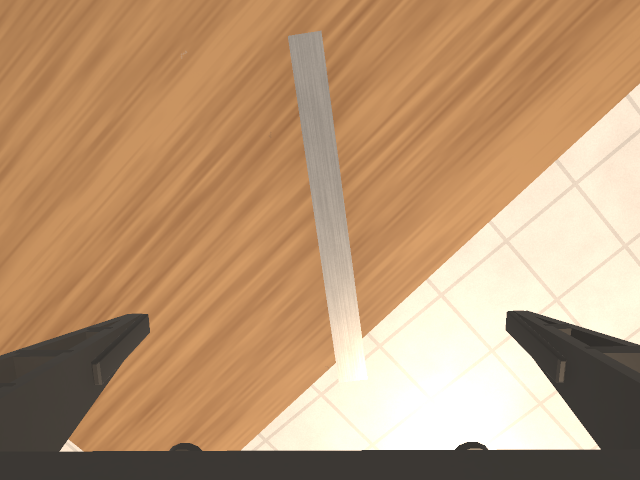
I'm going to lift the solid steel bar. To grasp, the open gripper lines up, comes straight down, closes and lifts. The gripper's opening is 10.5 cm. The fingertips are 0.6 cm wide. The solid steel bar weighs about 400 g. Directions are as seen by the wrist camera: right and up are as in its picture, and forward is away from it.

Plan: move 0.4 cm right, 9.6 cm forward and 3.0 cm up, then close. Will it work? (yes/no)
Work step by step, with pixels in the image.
Open fingertips: [229, 228] and [435, 226]
Their height above the table: 2.1 cm
Way in: clear.
Between the pads: nothing. They close 0.3 cm short of it.
Answer: no

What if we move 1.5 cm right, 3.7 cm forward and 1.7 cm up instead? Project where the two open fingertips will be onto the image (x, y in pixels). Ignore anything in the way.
[227, 259] and [505, 257]

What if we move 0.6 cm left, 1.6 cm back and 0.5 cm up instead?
[106, 316] and [509, 312]
